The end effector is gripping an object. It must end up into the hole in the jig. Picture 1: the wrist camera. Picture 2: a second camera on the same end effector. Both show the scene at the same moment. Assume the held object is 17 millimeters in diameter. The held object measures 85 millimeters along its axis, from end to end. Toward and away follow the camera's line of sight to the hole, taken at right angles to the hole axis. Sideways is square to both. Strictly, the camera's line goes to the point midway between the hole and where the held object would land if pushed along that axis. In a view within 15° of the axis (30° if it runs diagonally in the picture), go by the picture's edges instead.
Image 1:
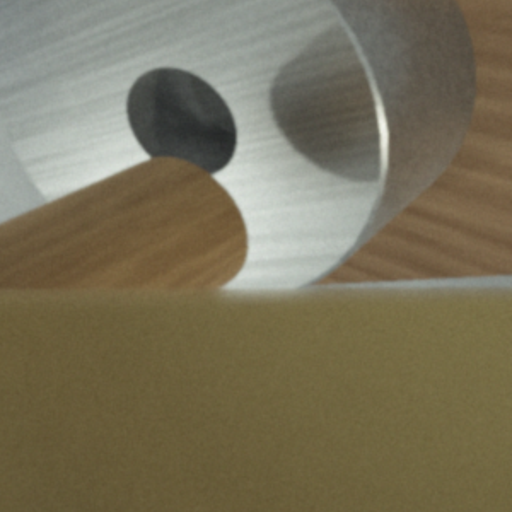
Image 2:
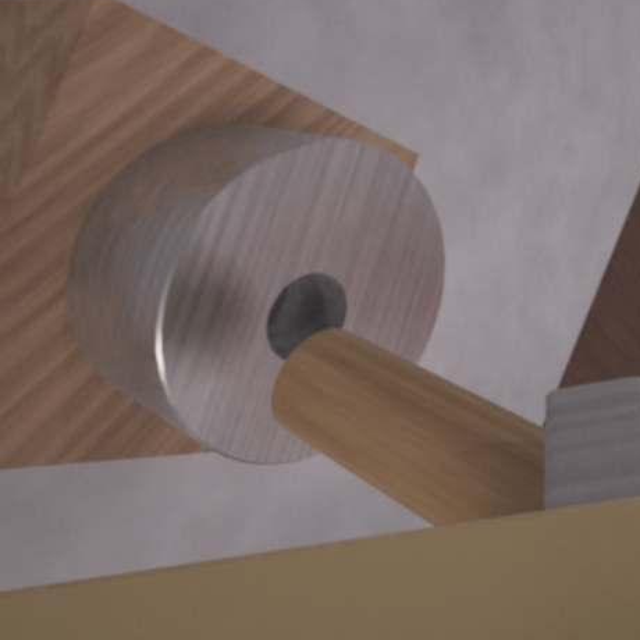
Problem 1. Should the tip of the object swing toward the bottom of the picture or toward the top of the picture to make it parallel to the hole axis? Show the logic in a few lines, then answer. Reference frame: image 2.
Tip at (319, 379)
30 mm back along its center line: (467, 463)
If it were straight, that would be at (464, 448)
The difference has a component of 13.8 px toward the bottom of the picture
At about 8.08 px/mm, that's 13.8 / 8.08 = 1.7 mm
Its rear end leans asin(1.7 / 30) = 3° that way, so its tip points toward the top of the picture
Answer: down

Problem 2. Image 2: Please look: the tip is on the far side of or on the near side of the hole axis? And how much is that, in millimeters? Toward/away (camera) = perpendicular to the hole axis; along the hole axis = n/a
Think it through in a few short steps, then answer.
Image 2: tip at (319, 379), hole at (309, 317)
Image 1: tip at (179, 222), hole at (178, 122)
Let g be the gap along the axis, d the offset away from image 2's camera, and s the offset downward in image 2
s ≈ 8.6 mm
In image 2 it looks 5.6 mm out along the axis: 0.65 g + 0.76 d - 0.04 s = 5.6
In image 1 it looks 7.2 mm out along the axis: 0.59 g - 0.34 d - 0.73 s = 7.2
Solving: g = 18.3 mm, d = -7.8 mm
Answer: 7.8 mm to the near side

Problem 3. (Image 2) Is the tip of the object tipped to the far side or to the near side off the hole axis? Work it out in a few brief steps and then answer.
Tip at (319, 379)
30 mm back along its center line: (467, 463)
If it were straight, that would be at (464, 448)
The difference has a component of 10.2 px to the far side
At about 4.0 px/mm, that's 10.2 / 4.0 = 2.6 mm
Its rear end leans asin(2.6 / 30) = 5° that way, so its tip points to the near side
Answer: near side
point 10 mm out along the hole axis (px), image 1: (140, 142)
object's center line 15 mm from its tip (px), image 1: (114, 257)
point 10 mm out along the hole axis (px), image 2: (344, 331)
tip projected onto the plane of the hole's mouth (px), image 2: (252, 347)
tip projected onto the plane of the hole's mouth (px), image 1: (249, 176)

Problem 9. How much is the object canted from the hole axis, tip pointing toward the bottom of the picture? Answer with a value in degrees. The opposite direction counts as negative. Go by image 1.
+3

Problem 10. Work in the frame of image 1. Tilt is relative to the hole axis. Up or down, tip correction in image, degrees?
Up 3°
